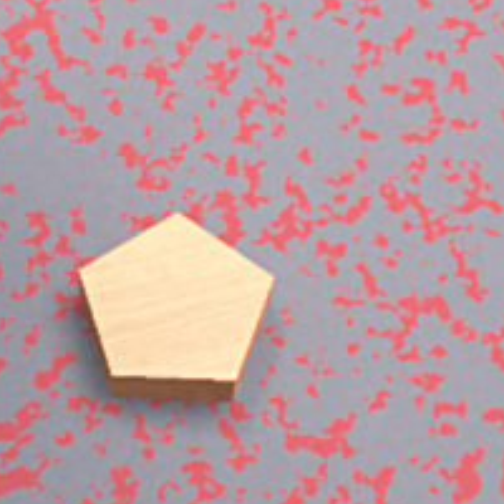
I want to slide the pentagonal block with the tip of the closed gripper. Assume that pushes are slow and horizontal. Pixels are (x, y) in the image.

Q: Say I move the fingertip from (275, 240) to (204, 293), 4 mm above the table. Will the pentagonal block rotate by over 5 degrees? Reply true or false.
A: false
